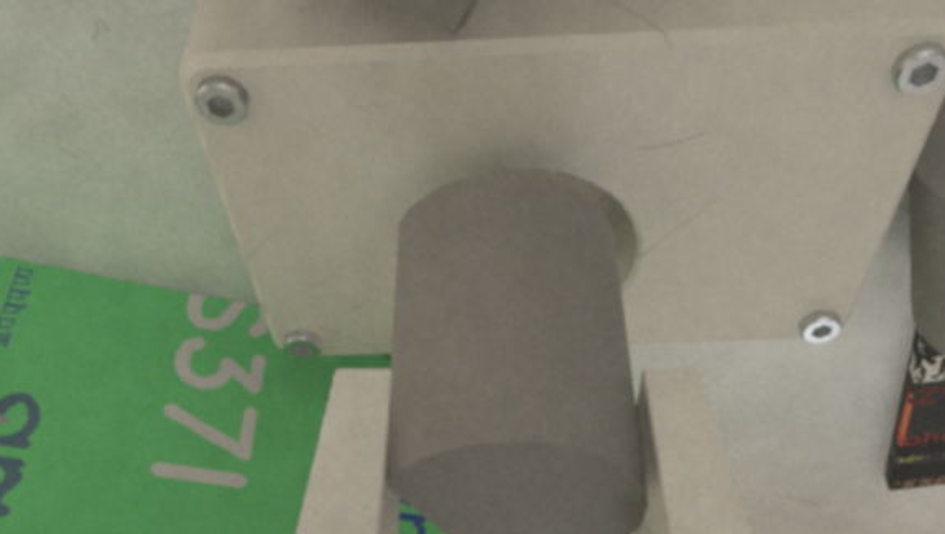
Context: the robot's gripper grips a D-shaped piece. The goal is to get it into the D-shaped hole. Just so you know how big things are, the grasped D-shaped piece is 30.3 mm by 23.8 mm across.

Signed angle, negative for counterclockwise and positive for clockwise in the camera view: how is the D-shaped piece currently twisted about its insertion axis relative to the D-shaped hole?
-25°

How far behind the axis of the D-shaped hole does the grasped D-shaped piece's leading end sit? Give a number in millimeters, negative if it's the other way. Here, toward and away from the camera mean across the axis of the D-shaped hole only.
-13

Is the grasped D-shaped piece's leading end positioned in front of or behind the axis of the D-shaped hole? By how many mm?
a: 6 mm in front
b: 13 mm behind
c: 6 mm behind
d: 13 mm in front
d
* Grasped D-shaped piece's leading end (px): (502, 259)
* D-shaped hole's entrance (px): (523, 260)
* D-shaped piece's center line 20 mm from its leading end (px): (506, 380)
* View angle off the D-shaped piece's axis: 47°
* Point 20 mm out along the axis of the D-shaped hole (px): (528, 365)
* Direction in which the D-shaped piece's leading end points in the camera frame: [-0.01, -0.82, 0.57]
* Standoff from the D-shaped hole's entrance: 12 mm
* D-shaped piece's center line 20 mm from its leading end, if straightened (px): (506, 380)
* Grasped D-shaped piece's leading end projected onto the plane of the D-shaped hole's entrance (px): (500, 199)
